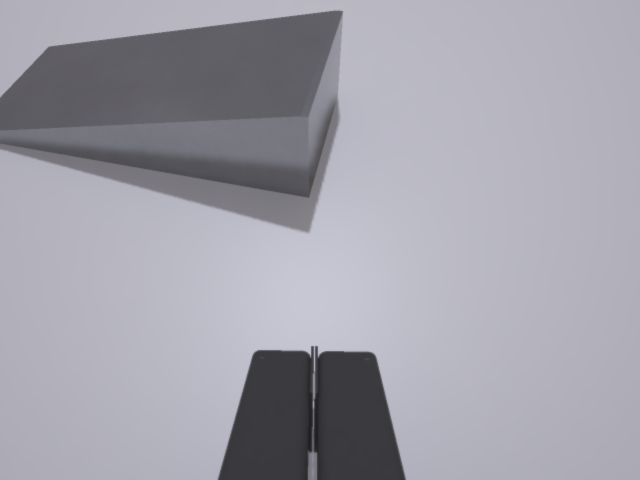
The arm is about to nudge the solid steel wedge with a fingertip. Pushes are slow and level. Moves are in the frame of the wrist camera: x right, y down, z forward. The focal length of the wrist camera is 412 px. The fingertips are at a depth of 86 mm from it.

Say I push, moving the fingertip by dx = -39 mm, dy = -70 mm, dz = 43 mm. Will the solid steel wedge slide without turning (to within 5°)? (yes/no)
yes

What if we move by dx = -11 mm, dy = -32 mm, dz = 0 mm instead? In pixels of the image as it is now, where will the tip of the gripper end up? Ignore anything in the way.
(262, 219)

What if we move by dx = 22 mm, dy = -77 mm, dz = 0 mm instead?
(418, 4)

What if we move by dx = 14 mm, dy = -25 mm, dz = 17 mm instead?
(372, 249)
